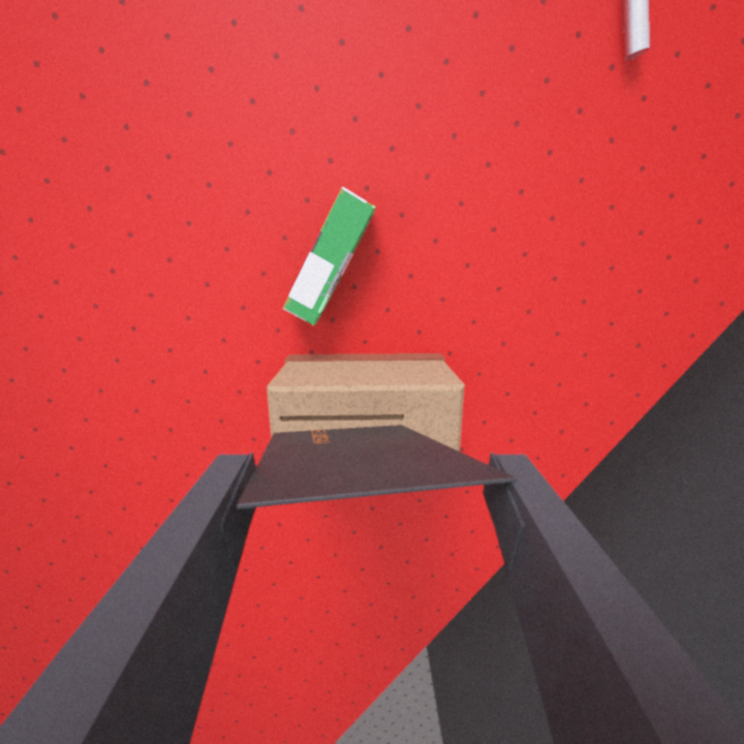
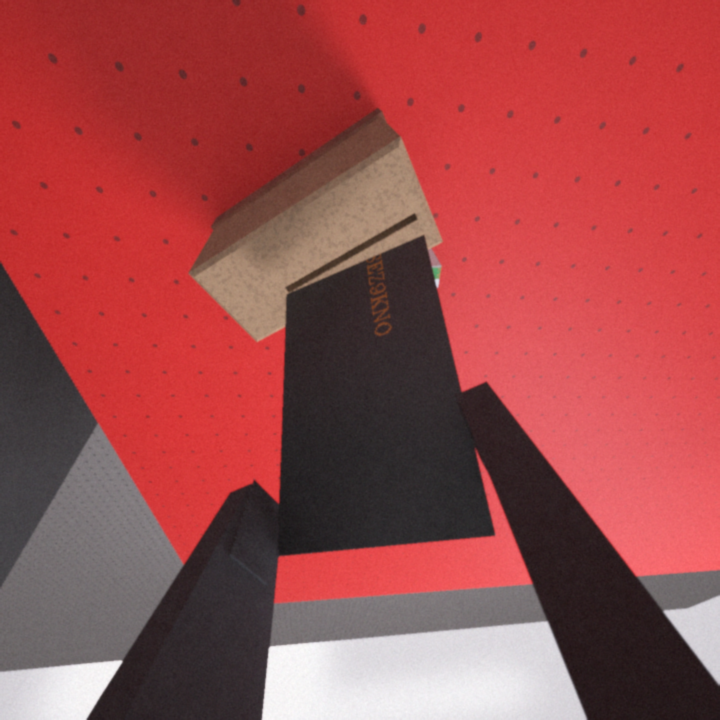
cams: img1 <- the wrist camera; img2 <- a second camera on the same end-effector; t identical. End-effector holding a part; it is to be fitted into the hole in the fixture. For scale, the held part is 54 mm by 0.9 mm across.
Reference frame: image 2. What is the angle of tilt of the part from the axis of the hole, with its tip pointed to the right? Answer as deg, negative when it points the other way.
3
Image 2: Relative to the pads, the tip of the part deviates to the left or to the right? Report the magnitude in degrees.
11 degrees right
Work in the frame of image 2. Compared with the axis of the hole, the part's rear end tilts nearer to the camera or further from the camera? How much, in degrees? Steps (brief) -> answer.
Tip at (350, 267)
50 mm back along its center line: (361, 400)
If it were straight, that would be at (364, 362)
The difference has a component of 44.4 px further from the camera
At about 2.72 px/mm, that's 44.4 / 2.72 = 16.3 mm
Its rear end leans asin(16.3 / 50) = 19° that way, so its tip points nearer to the camera
Final answer: 19 degrees further
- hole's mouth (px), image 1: (342, 418)
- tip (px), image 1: (339, 429)
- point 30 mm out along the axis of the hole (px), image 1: (337, 450)
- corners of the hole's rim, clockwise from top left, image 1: (279, 416), (403, 414), (403, 420), (280, 421)
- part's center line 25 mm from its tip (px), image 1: (347, 439)
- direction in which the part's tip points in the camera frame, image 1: [-0.19, 0.02, 0.98]
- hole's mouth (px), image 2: (347, 255)
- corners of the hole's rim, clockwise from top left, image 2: (284, 287), (415, 212), (417, 219), (288, 292)
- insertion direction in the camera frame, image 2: [-0.09, -0.66, 0.75]
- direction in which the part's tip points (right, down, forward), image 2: [-0.07, -0.87, 0.49]
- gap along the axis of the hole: 10.9 mm
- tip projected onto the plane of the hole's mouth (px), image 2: (348, 253)
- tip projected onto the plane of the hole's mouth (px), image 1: (341, 419)
